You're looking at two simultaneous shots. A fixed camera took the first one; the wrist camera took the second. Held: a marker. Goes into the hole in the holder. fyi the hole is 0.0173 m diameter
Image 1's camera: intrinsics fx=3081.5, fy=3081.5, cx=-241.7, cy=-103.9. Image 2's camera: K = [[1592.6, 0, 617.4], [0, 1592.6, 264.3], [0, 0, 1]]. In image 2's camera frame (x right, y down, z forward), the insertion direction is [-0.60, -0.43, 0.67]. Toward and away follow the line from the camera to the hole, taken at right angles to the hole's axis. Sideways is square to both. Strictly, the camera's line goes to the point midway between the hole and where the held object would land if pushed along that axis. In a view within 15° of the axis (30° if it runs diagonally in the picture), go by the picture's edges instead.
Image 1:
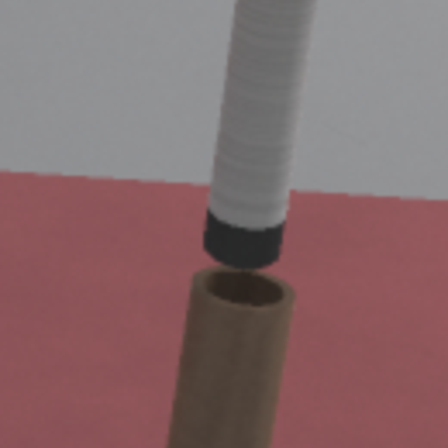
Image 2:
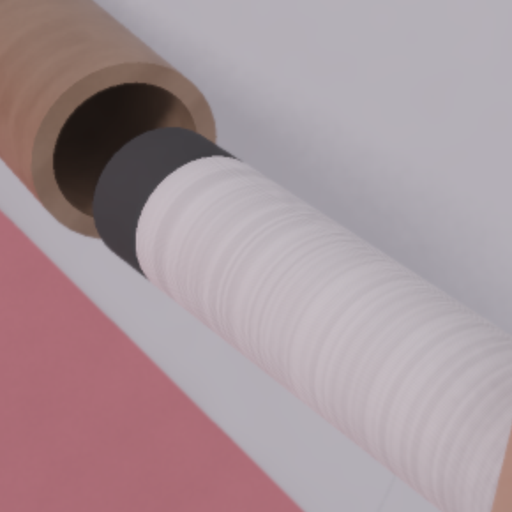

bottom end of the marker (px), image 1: (240, 252)
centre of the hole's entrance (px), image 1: (243, 288)
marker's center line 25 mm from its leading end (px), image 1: (255, 149)
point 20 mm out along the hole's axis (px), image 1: (257, 202)
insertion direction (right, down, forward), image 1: [-0.09, 0.95, 0.31]
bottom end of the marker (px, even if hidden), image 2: (156, 192)
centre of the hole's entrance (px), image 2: (127, 152)
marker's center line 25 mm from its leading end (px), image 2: (277, 279)
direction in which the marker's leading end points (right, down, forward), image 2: [-0.68, -0.39, 0.62]
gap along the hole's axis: 0.78 cm
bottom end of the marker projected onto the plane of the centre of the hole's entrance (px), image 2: (129, 166)
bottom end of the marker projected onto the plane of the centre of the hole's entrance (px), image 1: (235, 285)
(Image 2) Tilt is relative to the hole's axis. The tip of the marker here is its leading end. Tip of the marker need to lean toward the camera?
No
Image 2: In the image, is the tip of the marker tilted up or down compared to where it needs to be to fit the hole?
down
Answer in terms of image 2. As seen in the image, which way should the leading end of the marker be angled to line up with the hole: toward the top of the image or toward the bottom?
top
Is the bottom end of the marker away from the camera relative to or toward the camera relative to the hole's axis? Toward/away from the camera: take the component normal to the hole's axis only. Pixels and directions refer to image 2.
away
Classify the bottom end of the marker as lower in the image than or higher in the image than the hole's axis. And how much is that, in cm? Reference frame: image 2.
lower, 0.09 cm
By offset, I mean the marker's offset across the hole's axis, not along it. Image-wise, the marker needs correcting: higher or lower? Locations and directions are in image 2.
Higher
